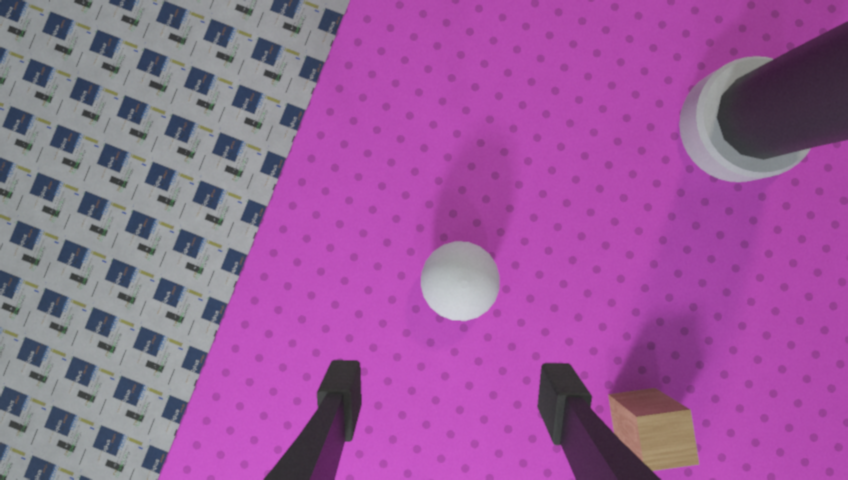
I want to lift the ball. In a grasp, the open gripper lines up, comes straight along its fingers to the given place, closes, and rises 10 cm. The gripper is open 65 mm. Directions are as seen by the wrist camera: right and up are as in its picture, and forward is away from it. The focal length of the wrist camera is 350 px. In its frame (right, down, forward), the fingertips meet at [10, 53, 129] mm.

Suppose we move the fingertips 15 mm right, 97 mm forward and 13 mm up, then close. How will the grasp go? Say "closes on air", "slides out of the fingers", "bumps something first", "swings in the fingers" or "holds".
slides out of the fingers

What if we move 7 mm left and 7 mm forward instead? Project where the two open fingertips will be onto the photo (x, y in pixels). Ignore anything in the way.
[348, 375] and [515, 377]

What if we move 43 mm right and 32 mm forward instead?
[467, 355] and [609, 357]

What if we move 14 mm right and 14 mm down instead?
[400, 421] and [577, 424]

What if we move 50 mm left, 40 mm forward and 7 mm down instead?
[271, 364] and [406, 366]

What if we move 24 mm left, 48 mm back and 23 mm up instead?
[220, 366] and [500, 370]

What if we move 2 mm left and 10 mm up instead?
[355, 356] and [532, 359]

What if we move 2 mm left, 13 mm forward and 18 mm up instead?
[362, 325] and [522, 327]

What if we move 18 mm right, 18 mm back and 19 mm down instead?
[409, 465] and [614, 468]
